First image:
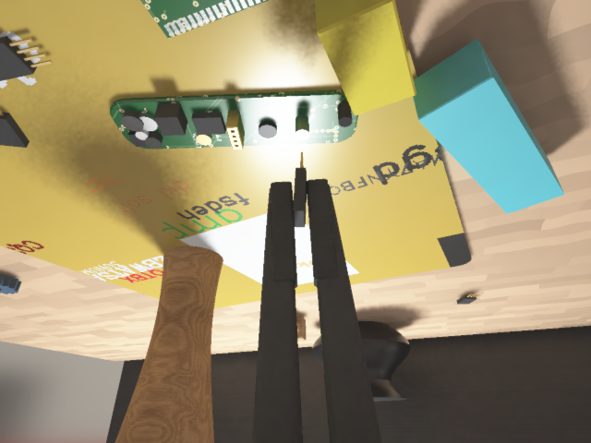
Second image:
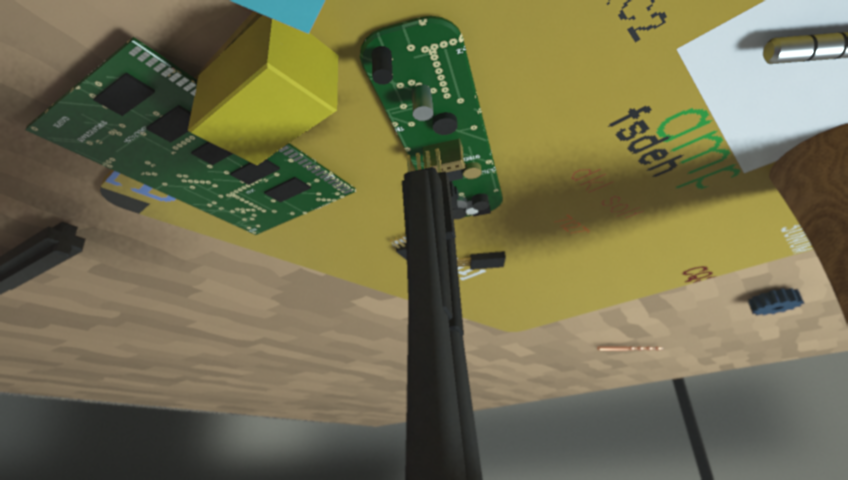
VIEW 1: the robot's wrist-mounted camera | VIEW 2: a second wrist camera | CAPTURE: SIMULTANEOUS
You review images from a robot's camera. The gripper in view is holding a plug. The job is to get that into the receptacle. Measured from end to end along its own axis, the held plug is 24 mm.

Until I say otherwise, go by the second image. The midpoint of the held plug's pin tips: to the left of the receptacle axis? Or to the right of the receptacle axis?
left
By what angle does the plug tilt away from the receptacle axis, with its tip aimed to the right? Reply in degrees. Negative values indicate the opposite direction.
-1
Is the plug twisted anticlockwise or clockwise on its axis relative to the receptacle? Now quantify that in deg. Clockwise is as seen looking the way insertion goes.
0°
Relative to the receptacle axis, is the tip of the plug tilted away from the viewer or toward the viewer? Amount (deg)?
toward, 3°
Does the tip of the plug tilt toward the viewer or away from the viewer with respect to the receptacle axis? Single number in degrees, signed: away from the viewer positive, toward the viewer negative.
-3
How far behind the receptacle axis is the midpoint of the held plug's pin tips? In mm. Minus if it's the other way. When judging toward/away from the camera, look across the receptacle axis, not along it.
-24.4
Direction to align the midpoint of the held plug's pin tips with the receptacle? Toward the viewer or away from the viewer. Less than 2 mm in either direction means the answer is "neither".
away
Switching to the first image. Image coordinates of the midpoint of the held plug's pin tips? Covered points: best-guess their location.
(302, 159)
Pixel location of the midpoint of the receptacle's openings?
(234, 138)
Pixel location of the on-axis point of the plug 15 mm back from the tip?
(300, 195)
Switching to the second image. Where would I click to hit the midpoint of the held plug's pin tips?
(422, 152)
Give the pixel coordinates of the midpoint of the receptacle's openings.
(444, 169)
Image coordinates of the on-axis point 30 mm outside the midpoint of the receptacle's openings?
(453, 257)
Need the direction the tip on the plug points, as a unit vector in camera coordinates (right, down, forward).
[-0.08, -0.91, 0.41]
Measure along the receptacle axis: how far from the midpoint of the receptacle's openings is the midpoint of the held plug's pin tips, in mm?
11.6 mm
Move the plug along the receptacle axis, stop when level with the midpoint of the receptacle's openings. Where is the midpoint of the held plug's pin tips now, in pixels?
(419, 117)
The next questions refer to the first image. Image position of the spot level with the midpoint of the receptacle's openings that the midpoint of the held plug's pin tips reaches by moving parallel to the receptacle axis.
(302, 135)
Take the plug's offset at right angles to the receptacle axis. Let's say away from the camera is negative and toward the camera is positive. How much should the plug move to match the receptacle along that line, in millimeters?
-4.5 mm
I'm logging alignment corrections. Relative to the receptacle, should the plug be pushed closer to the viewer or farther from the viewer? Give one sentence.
It should be pushed farther from the viewer.
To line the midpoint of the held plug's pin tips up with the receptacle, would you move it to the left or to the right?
left
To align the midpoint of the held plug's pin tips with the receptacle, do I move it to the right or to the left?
left
